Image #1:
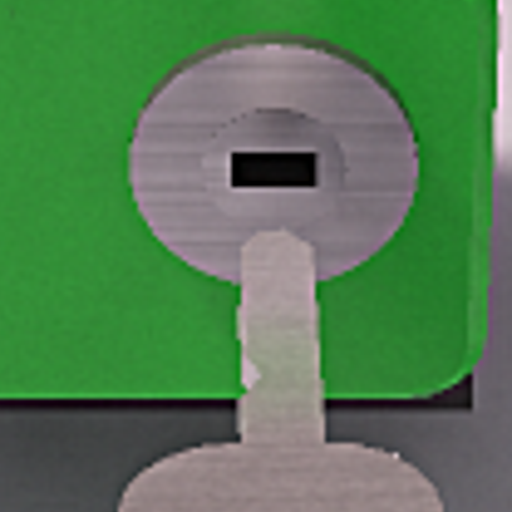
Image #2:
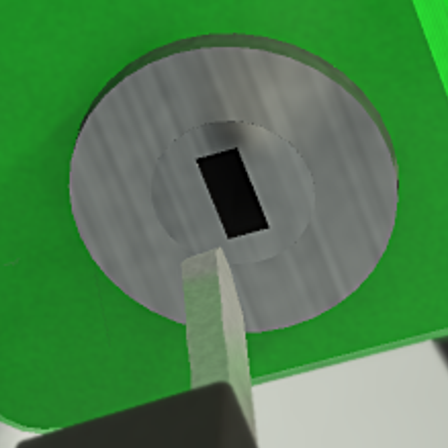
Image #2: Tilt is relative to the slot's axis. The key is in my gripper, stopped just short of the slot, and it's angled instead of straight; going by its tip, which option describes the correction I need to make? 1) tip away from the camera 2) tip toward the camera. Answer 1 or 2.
2

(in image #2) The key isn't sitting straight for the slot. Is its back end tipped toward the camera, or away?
Toward

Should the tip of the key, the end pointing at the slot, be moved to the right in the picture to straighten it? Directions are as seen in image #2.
Yes

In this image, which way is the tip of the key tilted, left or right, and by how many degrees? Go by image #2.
Left, 7.7 degrees

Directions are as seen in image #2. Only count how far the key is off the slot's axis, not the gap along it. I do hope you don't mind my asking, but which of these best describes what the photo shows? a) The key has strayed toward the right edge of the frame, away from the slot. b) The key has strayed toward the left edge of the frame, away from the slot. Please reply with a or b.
b
